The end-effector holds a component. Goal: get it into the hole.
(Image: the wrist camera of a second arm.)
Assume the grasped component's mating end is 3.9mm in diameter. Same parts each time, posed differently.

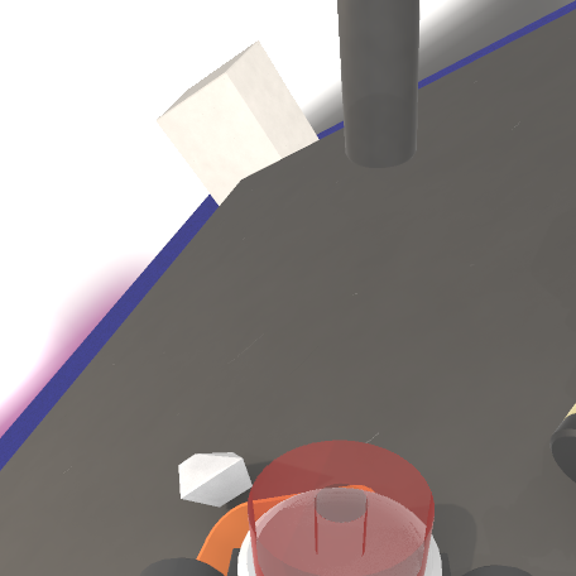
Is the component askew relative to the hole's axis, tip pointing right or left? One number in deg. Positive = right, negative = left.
4
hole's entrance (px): [341, 501]
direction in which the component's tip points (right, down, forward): [0.06, 0.67, 0.74]

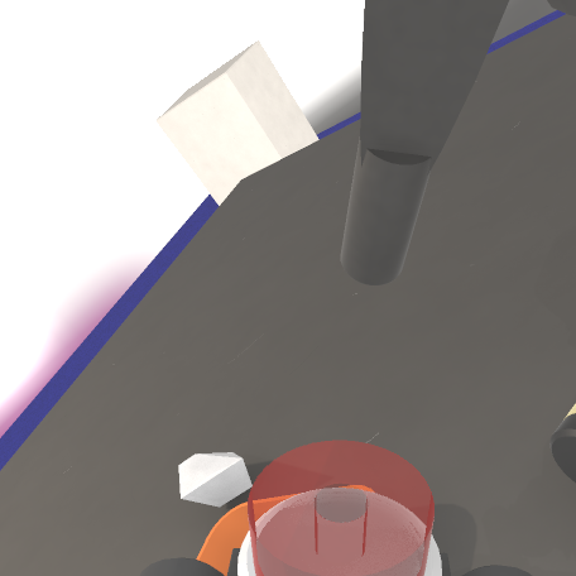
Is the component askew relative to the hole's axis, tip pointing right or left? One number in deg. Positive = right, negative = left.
-7
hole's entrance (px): [341, 501]
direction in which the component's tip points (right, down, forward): [-0.11, 0.45, 0.89]

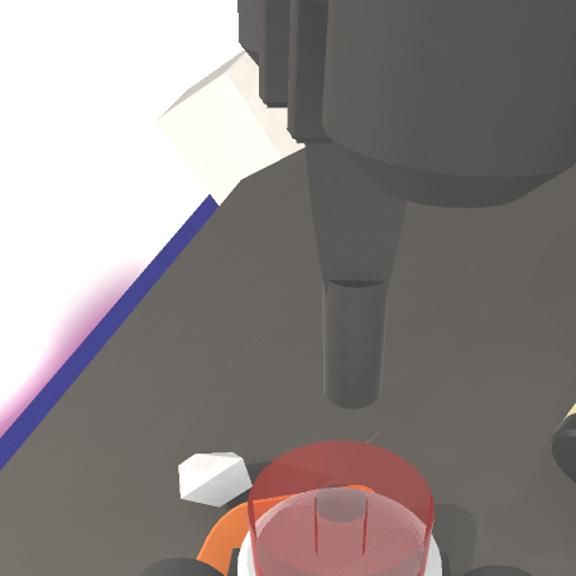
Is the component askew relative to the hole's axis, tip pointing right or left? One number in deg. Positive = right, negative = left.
0
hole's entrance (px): [341, 501]
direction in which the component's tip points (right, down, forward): [-0.01, 0.74, 0.67]

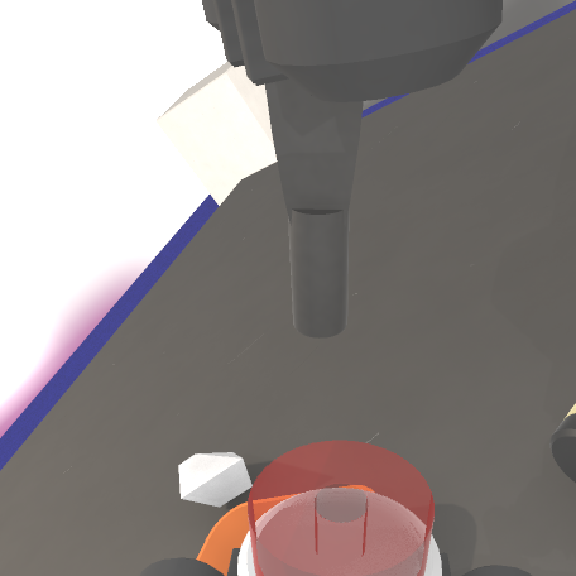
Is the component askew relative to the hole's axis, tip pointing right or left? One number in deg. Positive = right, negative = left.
1
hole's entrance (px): [341, 501]
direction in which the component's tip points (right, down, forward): [0.00, 0.74, 0.67]

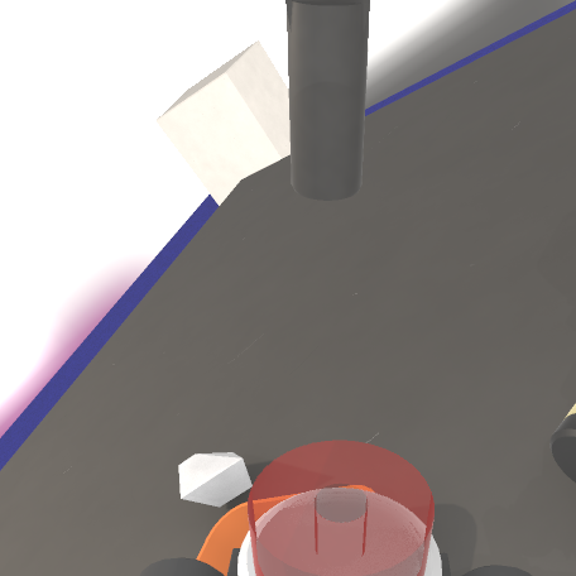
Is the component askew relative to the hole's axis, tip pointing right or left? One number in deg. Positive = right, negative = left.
-1
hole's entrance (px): [341, 501]
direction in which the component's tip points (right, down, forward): [-0.02, 0.72, 0.70]

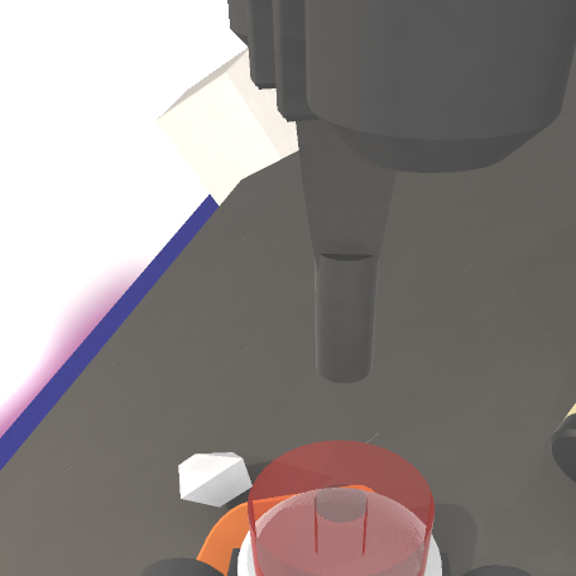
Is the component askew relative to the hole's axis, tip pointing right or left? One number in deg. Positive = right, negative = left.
0
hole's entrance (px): [341, 501]
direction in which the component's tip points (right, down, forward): [-0.01, 0.74, 0.67]
